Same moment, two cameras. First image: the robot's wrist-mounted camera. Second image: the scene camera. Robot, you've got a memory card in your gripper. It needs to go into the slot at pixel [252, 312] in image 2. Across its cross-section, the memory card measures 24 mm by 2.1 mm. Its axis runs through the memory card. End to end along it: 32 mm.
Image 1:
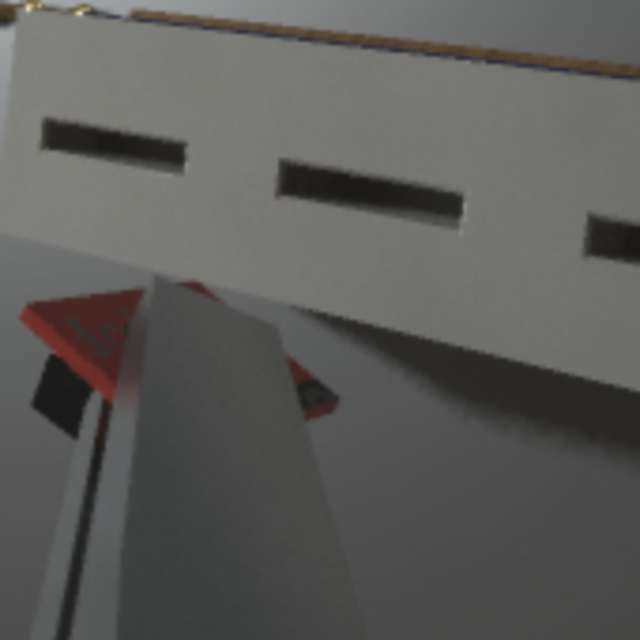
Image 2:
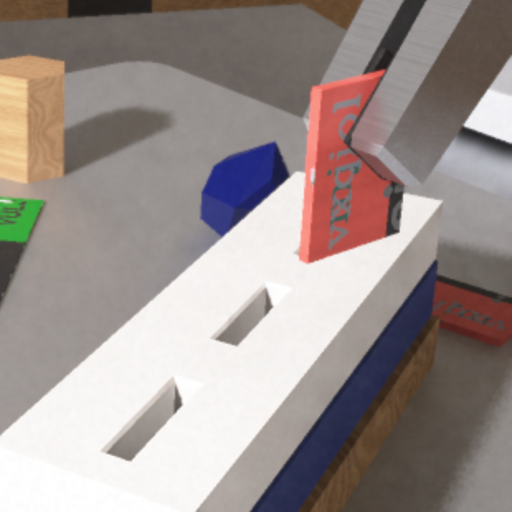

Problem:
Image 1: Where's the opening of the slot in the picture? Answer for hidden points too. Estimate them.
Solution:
(367, 195)
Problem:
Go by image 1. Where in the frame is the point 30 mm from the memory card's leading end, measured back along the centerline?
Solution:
(108, 377)
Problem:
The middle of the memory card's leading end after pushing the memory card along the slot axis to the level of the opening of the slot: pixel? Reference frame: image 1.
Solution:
(341, 327)
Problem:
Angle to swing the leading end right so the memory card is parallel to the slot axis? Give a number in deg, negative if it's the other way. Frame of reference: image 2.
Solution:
0
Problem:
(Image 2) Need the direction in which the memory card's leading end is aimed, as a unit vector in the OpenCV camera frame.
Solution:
[0.01, 0.95, 0.32]
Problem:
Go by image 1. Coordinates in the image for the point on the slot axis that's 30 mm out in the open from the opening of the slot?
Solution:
(236, 203)
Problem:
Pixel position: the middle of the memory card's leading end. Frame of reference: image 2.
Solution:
(350, 246)
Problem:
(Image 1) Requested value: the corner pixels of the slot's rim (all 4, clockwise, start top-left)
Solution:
(283, 162), (463, 194), (457, 230), (279, 195)
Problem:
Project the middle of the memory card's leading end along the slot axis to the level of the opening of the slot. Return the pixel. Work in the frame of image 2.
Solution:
(341, 339)
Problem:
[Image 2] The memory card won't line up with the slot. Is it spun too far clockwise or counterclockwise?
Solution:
It's spun 23° too far clockwise.
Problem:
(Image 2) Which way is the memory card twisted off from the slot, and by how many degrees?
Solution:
Clockwise, 23°
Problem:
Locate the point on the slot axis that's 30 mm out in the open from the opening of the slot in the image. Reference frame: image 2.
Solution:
(262, 167)
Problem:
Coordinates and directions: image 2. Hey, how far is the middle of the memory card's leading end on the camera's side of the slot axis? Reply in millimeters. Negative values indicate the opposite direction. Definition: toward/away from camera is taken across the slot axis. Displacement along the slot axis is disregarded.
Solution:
7
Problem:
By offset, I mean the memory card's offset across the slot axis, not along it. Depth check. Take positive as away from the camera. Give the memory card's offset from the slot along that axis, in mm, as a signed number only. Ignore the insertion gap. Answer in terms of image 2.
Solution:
-7
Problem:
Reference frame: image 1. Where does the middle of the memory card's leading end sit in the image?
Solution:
(263, 344)
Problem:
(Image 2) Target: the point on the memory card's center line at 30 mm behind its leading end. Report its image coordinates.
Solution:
(364, 87)
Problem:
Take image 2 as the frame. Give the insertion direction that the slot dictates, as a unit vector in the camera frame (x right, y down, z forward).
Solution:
[0.01, 0.94, 0.33]
